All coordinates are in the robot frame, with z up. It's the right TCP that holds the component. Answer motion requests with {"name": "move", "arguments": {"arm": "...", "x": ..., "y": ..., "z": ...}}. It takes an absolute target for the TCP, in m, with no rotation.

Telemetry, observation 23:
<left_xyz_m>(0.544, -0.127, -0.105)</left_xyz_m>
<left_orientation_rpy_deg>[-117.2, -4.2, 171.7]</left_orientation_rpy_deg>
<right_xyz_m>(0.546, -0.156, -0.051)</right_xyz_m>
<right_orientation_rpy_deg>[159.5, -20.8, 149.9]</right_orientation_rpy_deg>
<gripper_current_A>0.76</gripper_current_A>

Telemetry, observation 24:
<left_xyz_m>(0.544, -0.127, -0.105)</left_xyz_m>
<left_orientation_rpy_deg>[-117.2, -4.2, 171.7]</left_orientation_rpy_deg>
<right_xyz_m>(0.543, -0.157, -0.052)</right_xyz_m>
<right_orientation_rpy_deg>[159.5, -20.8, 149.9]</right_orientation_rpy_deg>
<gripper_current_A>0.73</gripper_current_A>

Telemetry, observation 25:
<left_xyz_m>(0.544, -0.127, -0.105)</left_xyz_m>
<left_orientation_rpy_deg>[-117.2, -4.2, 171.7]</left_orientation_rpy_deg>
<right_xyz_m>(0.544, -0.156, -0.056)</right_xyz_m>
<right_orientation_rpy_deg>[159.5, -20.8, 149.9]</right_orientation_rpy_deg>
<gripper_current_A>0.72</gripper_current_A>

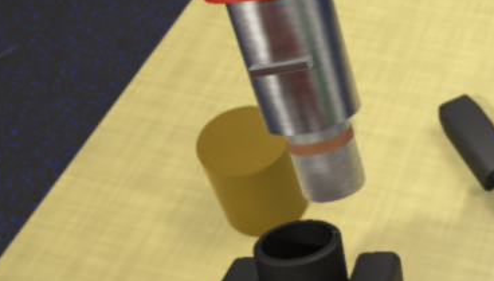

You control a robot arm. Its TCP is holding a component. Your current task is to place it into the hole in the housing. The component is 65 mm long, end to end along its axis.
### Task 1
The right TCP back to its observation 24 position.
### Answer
{"name": "move", "arguments": {"arm": "right", "x": 0.543, "y": -0.157, "z": -0.052}}
